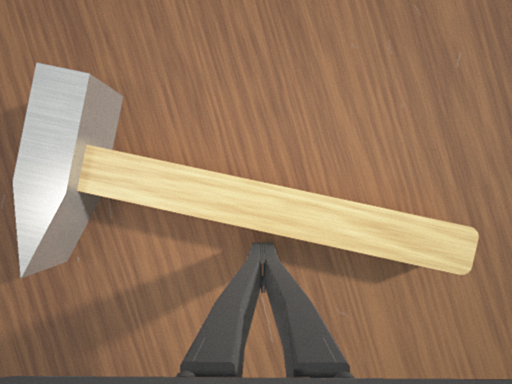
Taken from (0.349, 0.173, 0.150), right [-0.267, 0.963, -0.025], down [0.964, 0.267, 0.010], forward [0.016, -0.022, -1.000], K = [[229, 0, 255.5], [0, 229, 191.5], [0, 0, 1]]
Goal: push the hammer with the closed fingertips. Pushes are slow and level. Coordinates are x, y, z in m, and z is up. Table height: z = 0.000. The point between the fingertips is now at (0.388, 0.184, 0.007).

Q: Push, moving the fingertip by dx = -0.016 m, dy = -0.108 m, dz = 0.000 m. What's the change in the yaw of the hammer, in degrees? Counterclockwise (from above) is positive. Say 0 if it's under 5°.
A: 13

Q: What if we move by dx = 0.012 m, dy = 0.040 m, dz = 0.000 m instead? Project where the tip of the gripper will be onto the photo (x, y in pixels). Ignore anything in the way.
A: (318, 291)
